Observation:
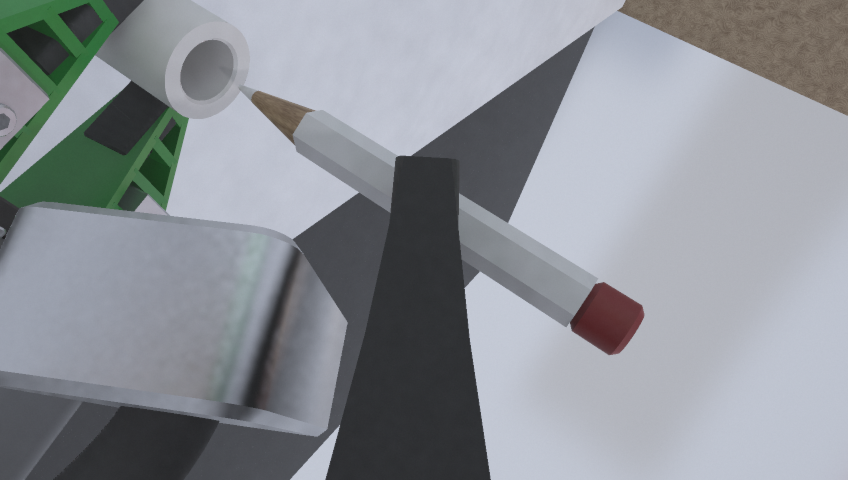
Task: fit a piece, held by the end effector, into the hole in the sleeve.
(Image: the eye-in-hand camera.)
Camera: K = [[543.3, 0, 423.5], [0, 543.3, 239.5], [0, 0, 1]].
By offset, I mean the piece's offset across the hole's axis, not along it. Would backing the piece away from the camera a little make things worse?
No
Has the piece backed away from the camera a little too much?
No
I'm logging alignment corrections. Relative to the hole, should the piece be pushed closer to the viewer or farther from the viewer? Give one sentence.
It should be pushed farther from the viewer.
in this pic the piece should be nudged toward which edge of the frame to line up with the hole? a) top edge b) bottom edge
b
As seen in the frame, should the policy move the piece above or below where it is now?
Below
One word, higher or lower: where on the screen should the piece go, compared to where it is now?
lower
